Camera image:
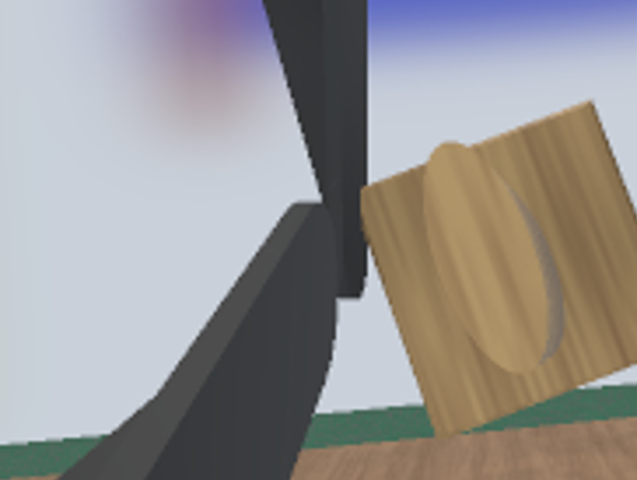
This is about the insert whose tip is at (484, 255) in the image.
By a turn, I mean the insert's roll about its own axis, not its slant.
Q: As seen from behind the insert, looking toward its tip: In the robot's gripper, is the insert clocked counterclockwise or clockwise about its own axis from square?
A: Clockwise
